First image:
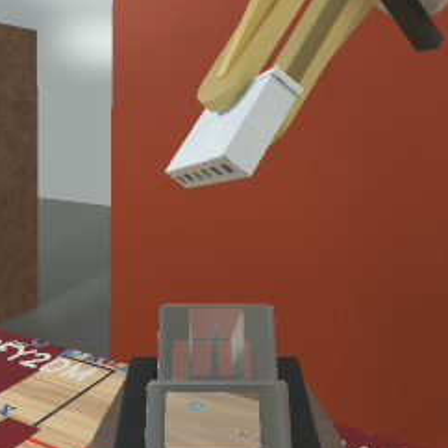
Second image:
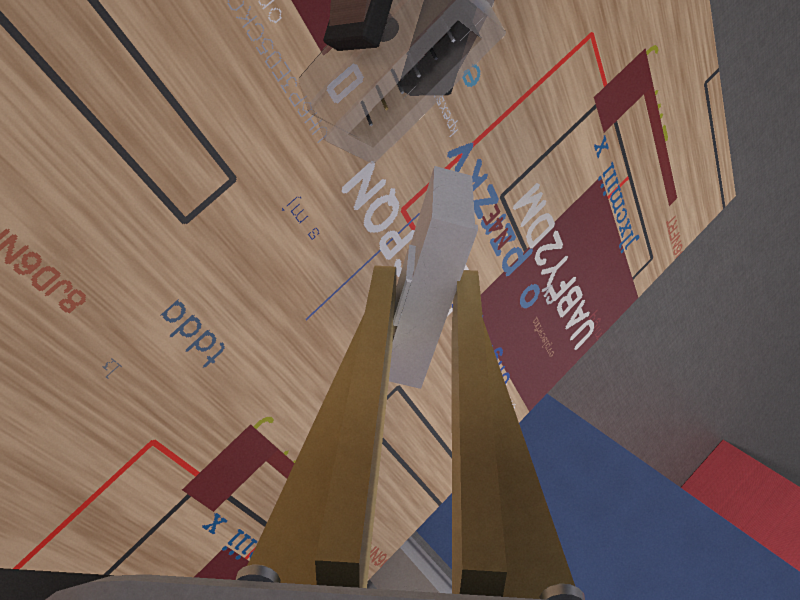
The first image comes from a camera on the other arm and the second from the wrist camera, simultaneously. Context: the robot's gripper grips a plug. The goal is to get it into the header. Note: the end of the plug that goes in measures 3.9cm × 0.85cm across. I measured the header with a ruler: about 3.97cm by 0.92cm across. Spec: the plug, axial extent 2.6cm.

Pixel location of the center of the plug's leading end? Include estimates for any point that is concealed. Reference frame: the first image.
(202, 174)

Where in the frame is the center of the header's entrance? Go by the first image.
(213, 325)

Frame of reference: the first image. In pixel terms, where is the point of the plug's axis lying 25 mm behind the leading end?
(248, 100)

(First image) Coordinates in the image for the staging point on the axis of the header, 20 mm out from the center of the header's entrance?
(212, 231)

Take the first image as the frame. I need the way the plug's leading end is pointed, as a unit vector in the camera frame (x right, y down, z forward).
[-0.50, 0.80, -0.32]

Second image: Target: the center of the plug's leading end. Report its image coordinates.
(429, 245)

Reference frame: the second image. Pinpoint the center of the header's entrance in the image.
(412, 88)

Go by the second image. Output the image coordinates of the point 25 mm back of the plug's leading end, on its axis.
(426, 306)

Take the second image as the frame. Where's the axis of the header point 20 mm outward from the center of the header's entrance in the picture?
(438, 143)

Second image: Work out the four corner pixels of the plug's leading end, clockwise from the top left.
(434, 165), (472, 175), (424, 316), (390, 308)

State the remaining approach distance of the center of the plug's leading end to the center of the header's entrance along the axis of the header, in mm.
39.7 mm

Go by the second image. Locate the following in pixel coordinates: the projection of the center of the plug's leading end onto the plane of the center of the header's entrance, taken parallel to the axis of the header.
(381, 129)

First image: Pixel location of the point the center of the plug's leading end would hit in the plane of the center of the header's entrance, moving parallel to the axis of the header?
(202, 334)

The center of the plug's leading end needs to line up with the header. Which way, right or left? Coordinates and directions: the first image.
right

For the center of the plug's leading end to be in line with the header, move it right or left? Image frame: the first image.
right

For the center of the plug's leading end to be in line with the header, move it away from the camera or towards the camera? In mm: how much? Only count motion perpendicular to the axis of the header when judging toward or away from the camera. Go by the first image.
towards, 13.9 mm

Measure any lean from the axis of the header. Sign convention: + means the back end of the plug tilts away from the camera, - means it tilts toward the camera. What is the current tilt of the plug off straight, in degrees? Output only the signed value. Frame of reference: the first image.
-3

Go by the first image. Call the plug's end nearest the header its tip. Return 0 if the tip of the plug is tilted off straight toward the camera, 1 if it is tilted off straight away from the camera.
1

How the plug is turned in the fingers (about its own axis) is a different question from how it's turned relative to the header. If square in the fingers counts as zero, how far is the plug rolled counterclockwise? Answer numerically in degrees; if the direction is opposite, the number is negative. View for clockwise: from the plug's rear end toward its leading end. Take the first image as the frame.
-13

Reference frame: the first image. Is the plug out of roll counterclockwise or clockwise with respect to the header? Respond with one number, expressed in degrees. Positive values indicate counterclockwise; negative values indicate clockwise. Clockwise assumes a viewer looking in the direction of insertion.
+28

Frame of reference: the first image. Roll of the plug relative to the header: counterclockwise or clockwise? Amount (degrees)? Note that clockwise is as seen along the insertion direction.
counterclockwise, 28°

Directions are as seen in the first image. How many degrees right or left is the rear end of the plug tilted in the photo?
30° right.

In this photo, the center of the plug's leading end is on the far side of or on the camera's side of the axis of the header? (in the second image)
far side
